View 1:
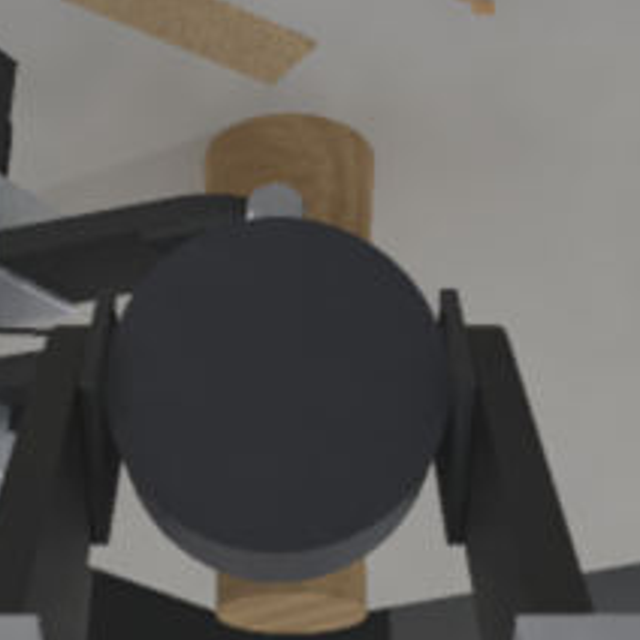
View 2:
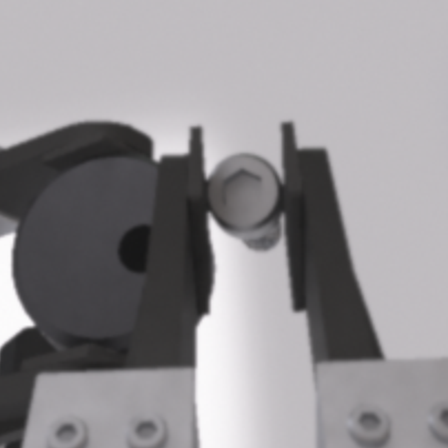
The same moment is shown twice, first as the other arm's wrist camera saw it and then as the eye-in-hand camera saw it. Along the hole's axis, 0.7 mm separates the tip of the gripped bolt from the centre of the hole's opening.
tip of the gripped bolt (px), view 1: (277, 207)
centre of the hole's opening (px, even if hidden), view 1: (264, 365)
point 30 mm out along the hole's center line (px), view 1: (266, 436)
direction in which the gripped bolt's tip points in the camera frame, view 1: [0.13, -0.61, -0.78]
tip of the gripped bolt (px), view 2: (261, 230)
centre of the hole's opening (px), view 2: (142, 248)
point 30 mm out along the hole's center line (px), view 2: (110, 181)
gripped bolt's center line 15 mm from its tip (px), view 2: (251, 210)
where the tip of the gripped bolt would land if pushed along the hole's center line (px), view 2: (261, 231)
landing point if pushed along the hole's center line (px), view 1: (277, 205)
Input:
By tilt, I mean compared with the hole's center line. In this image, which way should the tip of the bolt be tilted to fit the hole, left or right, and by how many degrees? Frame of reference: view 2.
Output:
Left, 5.2 degrees
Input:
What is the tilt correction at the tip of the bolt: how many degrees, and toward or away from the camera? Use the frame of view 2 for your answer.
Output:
6.5° toward the camera
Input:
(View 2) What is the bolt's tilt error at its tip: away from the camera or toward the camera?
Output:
The tip is off by 6.5° away from the camera.
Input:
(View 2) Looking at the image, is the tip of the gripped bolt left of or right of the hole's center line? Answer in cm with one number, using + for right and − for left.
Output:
2.17
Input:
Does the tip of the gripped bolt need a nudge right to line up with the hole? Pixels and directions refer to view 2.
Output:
no
